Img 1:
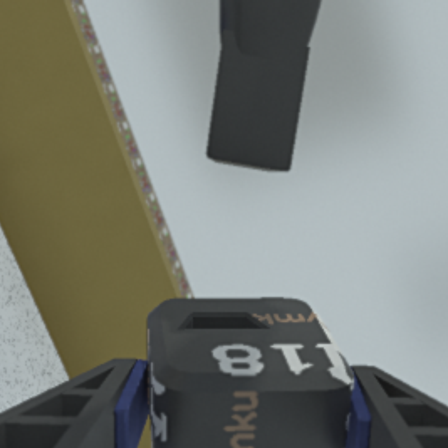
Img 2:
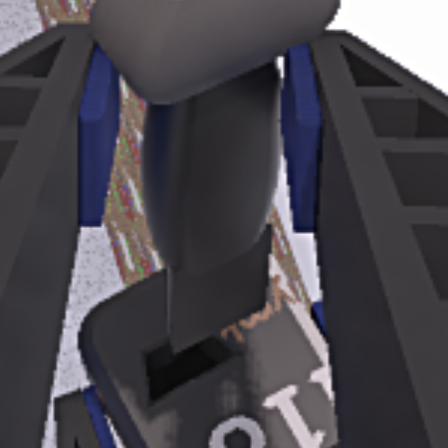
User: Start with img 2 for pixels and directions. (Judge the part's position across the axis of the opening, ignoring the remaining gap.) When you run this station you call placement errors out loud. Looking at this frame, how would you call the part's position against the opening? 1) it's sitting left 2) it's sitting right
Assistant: 2
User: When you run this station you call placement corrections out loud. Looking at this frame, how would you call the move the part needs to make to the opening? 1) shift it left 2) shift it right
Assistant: 1
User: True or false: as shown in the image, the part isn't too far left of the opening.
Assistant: True
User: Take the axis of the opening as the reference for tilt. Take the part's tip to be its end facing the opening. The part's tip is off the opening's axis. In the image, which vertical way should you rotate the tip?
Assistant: Up
